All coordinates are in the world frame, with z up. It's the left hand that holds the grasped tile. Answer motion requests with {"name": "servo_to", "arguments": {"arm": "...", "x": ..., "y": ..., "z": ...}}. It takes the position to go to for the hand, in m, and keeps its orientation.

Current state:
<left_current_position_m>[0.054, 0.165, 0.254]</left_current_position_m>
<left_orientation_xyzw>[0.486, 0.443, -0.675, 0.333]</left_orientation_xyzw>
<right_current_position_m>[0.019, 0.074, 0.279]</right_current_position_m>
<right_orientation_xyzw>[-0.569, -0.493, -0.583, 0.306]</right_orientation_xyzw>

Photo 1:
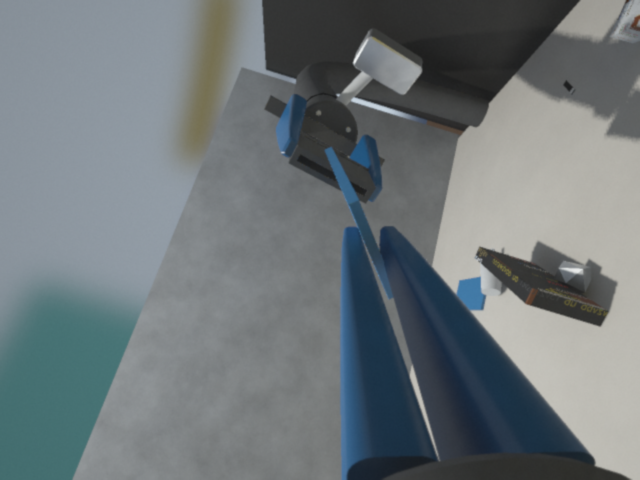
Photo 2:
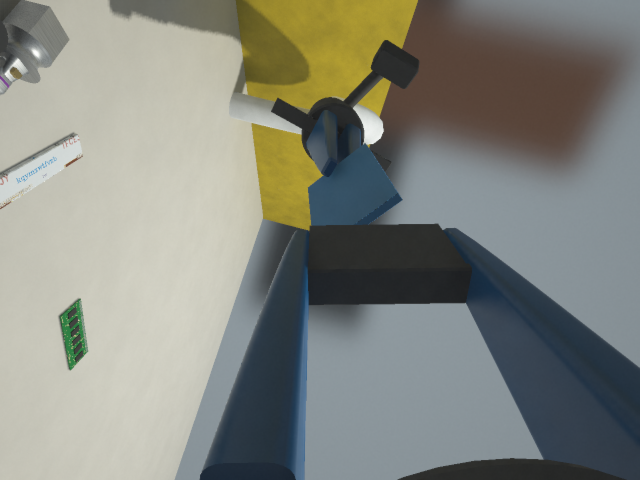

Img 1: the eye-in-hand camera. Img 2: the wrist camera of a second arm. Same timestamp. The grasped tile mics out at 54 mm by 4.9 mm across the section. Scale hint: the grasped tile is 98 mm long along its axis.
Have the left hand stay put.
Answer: {"name": "servo_to", "arguments": {"arm": "left", "x": 0.054, "y": 0.165, "z": 0.254}}
